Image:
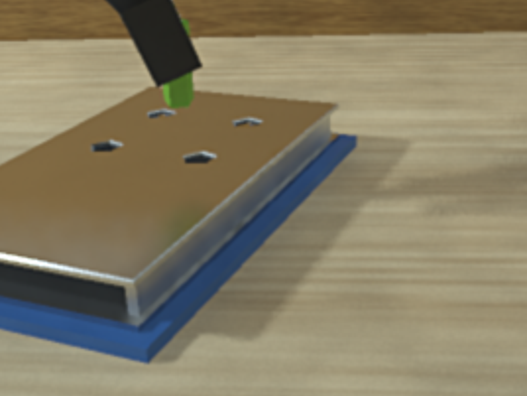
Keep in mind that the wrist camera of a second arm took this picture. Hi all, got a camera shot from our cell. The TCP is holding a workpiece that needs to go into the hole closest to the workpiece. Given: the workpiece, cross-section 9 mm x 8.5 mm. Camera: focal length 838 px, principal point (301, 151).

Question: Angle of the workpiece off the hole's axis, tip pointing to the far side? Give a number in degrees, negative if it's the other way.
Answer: +14

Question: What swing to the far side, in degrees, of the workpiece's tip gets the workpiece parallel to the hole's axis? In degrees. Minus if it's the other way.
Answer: -14

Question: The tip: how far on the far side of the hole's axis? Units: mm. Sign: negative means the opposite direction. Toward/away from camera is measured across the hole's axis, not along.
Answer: -1.1

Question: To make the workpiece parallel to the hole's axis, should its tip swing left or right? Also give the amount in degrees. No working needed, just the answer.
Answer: 1° right

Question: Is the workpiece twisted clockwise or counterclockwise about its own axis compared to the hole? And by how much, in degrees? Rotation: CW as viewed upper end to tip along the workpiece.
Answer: Hard to tell from this view: somewhere between 6° counterclockwise and 37° counterclockwise. I'd look again from closer, or from another side.

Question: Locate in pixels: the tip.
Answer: (179, 102)

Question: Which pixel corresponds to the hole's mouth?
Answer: (198, 157)

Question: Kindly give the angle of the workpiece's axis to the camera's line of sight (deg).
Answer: 59

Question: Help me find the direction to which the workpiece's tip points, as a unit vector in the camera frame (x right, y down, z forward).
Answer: [-0.01, 0.82, 0.57]

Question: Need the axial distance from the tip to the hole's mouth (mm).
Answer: 18.8

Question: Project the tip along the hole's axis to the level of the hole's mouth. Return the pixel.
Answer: (185, 160)
